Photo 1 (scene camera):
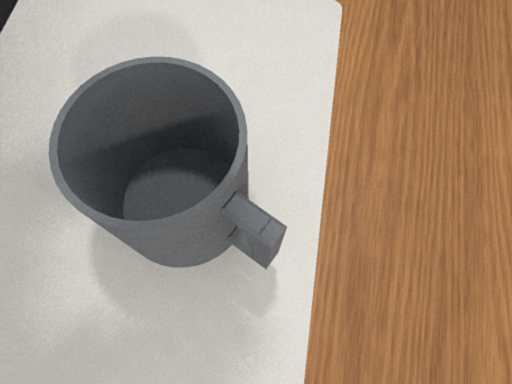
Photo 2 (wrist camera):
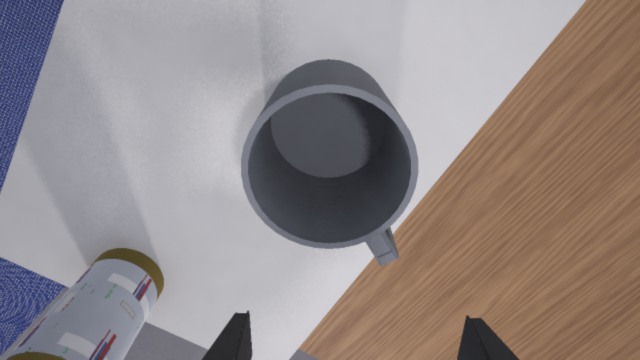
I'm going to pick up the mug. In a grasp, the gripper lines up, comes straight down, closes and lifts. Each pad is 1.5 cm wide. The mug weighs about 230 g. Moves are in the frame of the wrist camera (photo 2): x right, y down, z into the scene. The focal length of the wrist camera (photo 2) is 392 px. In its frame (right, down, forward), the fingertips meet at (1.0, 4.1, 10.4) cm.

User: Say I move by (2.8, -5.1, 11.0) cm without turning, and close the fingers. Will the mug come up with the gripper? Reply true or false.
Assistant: true
